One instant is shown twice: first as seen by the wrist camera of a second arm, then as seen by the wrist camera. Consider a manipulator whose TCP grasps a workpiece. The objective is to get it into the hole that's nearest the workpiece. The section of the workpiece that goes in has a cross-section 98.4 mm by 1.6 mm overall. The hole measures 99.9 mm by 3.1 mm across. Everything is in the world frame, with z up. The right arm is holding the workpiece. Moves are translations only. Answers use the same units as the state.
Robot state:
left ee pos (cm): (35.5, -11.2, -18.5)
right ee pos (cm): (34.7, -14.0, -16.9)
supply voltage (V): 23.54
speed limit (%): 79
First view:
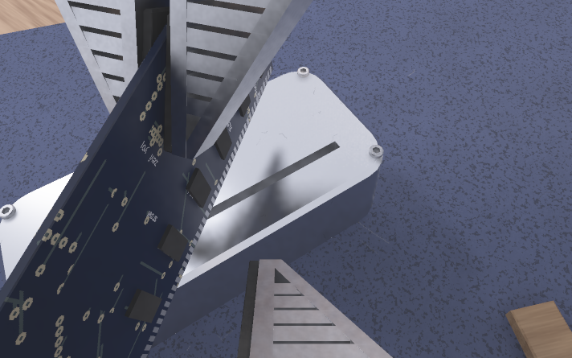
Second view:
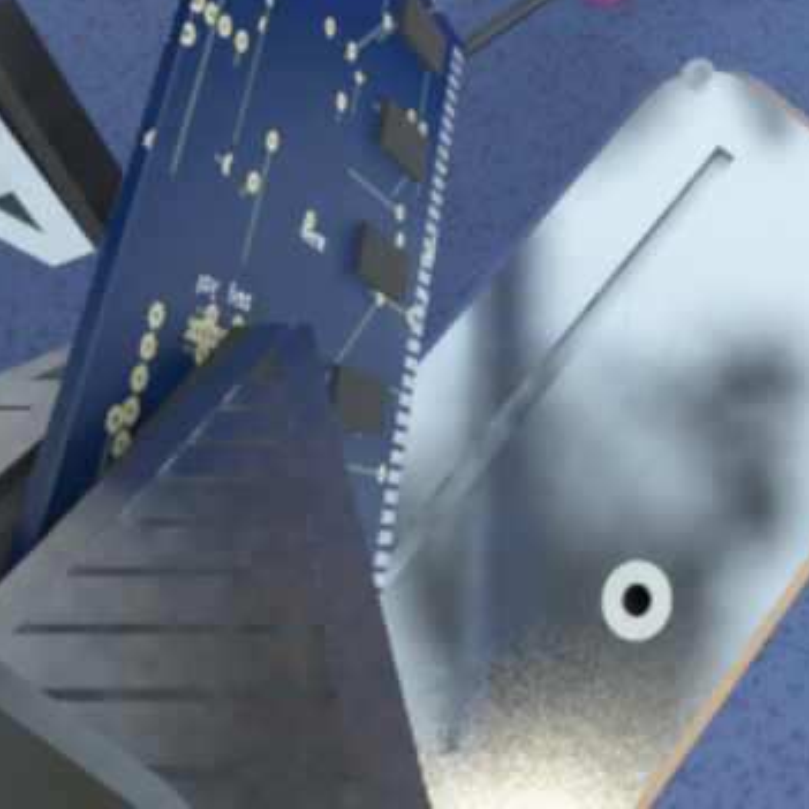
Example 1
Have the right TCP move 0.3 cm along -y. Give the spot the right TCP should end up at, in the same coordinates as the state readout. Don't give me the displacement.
(34.7, -14.3, -16.9)
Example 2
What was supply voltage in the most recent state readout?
23.54 V
